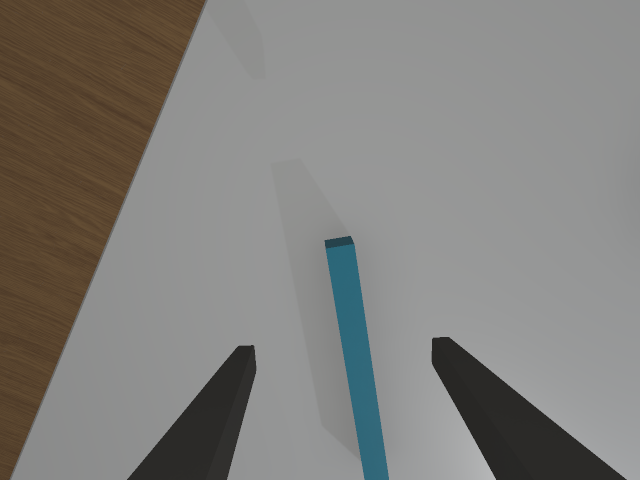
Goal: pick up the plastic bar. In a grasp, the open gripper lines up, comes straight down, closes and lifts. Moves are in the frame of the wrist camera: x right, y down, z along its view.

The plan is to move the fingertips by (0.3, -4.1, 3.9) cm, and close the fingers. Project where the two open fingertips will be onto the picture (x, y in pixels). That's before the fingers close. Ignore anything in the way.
(273, 267) and (415, 261)

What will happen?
It's held firmly, and lifts cleanly.

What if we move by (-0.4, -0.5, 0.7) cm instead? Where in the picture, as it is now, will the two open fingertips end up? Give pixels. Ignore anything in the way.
(250, 343) and (419, 335)

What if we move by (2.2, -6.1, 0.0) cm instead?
(299, 234) and (476, 226)
